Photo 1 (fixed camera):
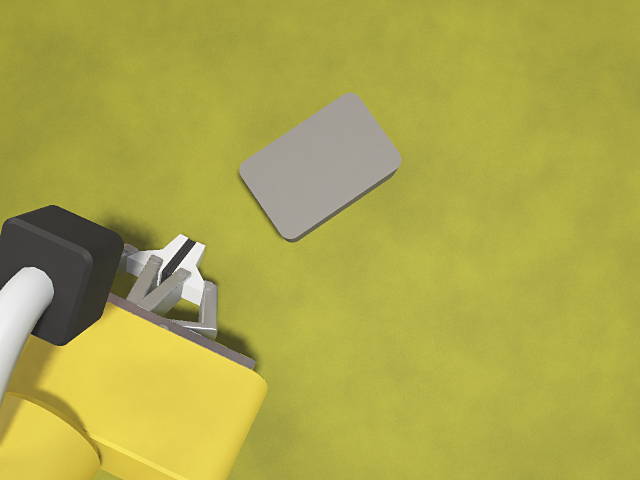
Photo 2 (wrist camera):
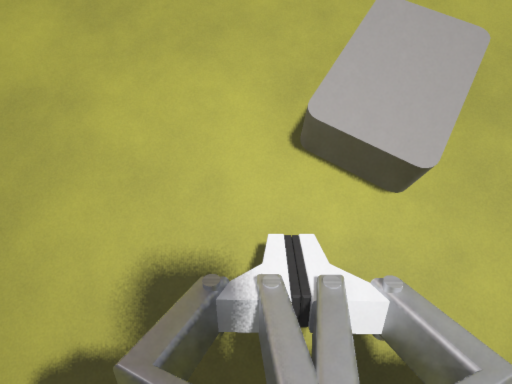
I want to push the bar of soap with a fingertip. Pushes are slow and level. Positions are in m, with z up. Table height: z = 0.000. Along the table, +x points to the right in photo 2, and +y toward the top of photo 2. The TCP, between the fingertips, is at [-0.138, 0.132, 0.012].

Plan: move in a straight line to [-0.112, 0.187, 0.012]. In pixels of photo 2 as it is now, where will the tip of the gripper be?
[346, 114]

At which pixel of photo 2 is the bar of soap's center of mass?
[391, 89]

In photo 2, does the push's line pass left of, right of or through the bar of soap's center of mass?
Left of it

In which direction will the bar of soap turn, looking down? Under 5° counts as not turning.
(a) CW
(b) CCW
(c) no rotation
a
